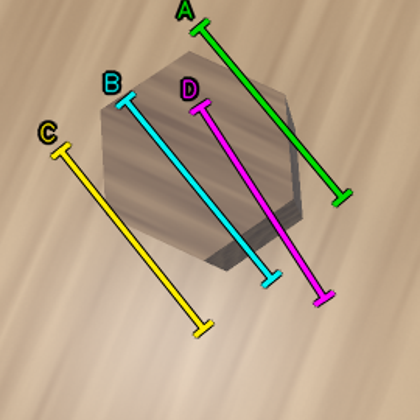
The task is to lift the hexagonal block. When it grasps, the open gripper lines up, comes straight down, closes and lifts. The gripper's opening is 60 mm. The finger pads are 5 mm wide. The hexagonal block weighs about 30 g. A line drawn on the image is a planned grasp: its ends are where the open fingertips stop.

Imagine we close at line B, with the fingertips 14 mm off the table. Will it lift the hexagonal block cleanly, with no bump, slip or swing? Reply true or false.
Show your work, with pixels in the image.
Open fingertips: [125, 100] and [271, 279]
Way in: clear.
The fingers overlap it by 17 mm from their tips.
Width at the pads: 43 mm
Once gripped, the pads press on it head-on.
Weight: about 30 g
Center of mass: [209, 168], 6 mm horizontally from the middle of where it's gripped
The pads can hold that.
Answer: true
